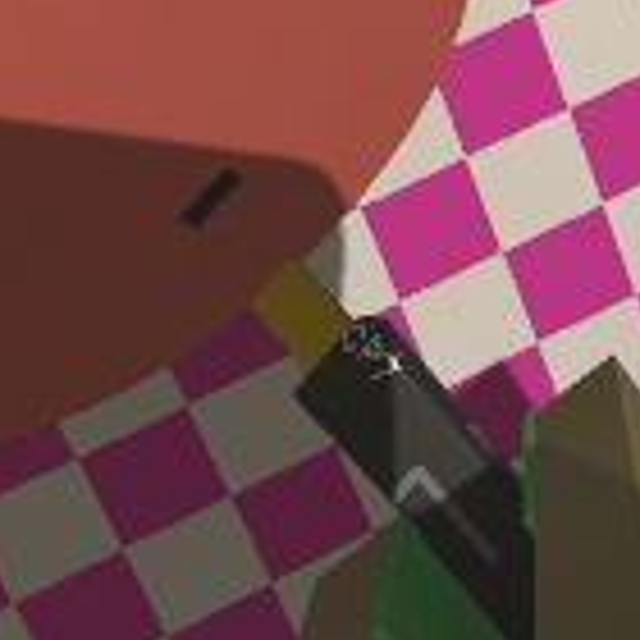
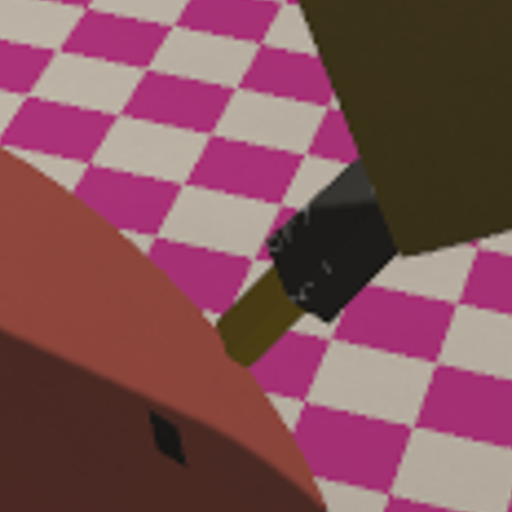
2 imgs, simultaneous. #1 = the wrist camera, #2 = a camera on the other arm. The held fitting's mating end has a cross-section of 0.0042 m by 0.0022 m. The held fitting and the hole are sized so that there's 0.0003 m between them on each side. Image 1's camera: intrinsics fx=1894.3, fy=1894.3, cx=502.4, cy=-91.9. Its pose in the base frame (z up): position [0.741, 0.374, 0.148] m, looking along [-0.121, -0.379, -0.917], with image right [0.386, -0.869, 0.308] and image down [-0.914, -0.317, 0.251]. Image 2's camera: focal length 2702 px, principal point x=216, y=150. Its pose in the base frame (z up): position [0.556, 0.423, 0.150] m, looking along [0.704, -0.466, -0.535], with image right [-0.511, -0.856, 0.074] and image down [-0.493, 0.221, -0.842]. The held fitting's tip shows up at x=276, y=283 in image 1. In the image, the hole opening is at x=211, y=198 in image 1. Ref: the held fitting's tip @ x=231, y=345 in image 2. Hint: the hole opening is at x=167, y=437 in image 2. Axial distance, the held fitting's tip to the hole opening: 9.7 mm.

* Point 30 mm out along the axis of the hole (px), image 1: x=471, y=496
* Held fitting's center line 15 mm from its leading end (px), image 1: x=410, y=436
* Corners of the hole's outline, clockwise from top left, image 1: x=225, y=170, x=242, y=178, x=198, y=226, x=180, y=218
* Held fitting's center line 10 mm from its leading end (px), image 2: x=320, y=259
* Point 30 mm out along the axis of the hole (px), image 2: x=431, y=179
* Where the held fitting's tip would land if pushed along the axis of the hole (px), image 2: x=148, y=426
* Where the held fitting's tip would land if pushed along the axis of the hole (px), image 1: x=198, y=193
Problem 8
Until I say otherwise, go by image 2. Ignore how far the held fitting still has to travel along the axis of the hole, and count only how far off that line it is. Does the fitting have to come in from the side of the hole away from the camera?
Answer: No
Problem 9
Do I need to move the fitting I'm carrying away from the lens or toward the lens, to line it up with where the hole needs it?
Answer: I need to move it away from the lens.
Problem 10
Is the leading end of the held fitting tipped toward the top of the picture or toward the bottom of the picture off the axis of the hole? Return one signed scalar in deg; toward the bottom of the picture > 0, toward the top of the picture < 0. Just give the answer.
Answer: -1
